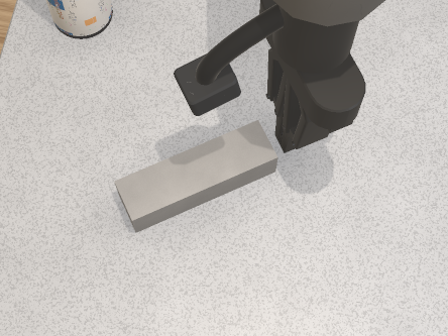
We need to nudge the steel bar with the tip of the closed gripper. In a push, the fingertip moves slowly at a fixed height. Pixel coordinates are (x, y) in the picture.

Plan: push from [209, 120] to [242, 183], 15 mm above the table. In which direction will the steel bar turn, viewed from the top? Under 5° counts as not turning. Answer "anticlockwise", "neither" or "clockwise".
clockwise
